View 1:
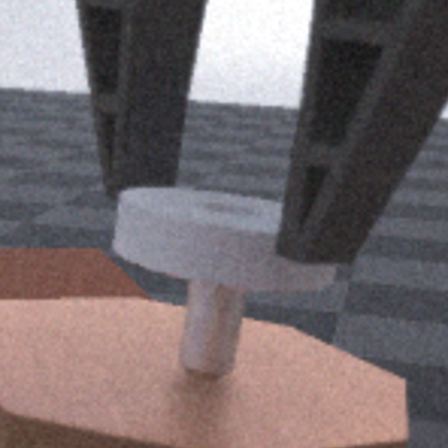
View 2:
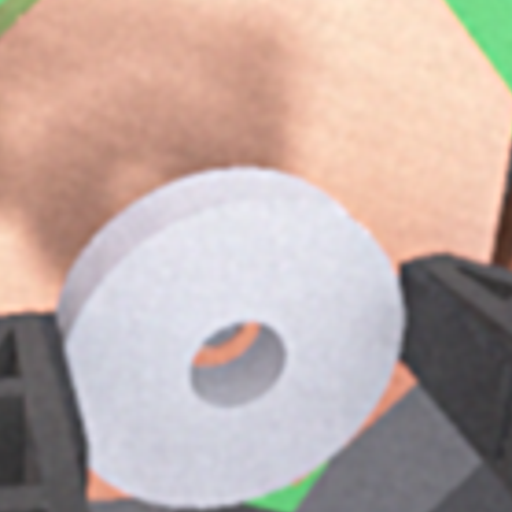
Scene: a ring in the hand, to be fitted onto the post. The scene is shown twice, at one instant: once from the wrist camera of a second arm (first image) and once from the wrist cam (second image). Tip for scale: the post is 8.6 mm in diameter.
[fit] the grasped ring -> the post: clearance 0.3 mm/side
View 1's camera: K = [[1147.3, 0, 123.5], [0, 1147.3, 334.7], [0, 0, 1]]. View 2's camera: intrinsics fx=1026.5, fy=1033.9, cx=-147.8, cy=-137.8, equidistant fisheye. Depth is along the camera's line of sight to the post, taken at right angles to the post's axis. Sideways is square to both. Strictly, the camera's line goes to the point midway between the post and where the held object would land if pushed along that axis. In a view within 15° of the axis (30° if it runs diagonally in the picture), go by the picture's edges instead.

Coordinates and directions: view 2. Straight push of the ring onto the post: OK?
Yes. It's lined up and straight, so slide it straight on.
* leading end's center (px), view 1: [222, 262]
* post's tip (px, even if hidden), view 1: [221, 267]
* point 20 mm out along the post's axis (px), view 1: [243, 132]
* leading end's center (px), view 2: [216, 325]
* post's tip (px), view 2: [214, 321]
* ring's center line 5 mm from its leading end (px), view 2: [229, 349]
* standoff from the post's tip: 1 mm
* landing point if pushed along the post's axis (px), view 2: [214, 321]
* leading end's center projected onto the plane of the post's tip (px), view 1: [222, 267]
